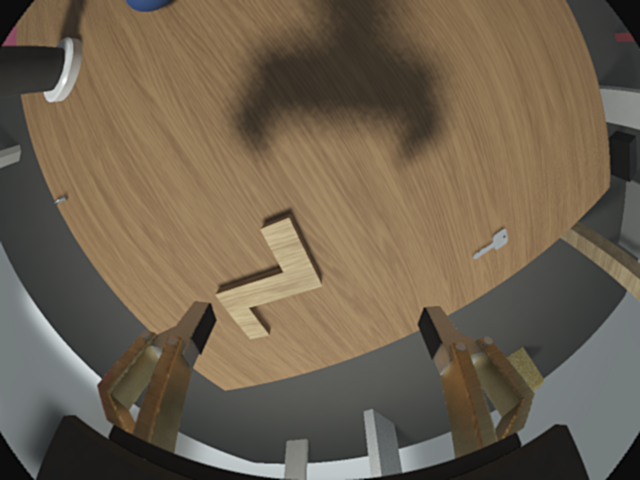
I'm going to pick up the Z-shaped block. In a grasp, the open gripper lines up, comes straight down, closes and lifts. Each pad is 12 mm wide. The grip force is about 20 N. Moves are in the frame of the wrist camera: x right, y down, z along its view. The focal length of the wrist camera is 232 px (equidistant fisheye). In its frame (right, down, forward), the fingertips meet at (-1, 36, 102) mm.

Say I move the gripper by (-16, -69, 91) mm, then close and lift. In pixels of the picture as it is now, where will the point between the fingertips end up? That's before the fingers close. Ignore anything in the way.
(299, 201)

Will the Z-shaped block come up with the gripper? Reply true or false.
false

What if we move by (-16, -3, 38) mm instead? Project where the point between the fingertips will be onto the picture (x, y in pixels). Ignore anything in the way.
(292, 293)

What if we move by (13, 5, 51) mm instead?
(336, 301)

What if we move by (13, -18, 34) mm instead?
(339, 270)

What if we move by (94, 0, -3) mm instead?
(490, 306)

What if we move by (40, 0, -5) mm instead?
(404, 319)

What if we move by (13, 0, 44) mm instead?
(338, 296)

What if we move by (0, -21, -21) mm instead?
(316, 282)

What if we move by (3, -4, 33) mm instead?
(322, 293)
